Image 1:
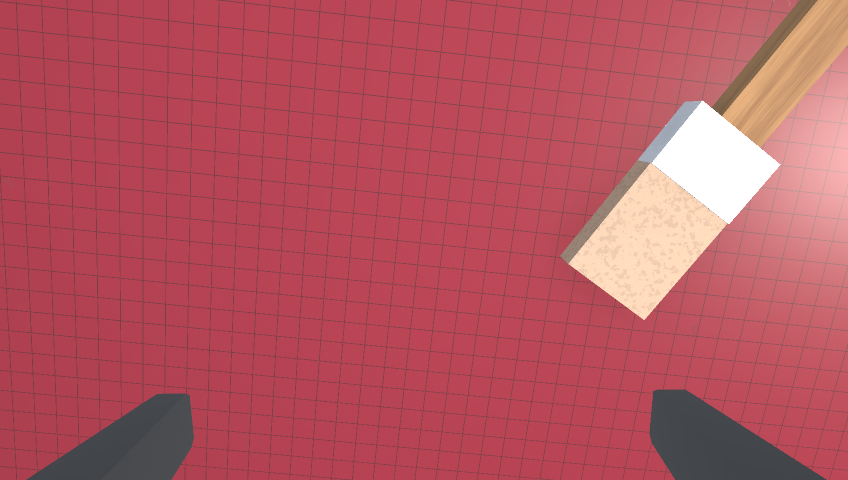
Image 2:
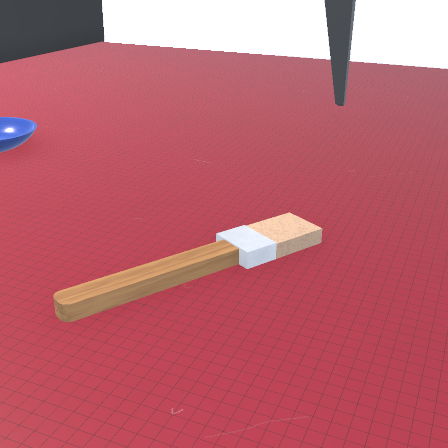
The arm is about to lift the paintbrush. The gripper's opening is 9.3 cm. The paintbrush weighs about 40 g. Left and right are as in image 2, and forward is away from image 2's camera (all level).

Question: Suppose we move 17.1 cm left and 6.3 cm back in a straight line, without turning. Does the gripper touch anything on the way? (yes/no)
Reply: no
